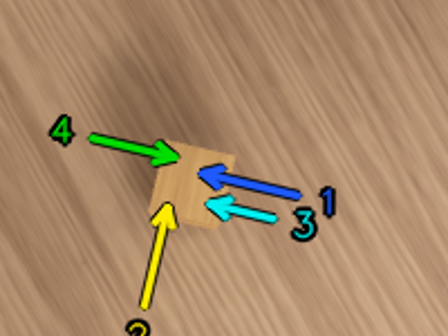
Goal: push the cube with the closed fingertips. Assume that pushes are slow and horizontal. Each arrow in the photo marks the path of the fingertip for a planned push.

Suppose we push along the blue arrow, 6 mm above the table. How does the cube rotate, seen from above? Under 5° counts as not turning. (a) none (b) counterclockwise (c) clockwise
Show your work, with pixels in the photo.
The push goes from (297, 195) to (202, 173).
In the photo, it goes mostly left.
The center of mass is at (190, 186).
The push's line passes above the center of mass.
Pushing left, above the center of mass, turns it counterclockwise.
Answer: b
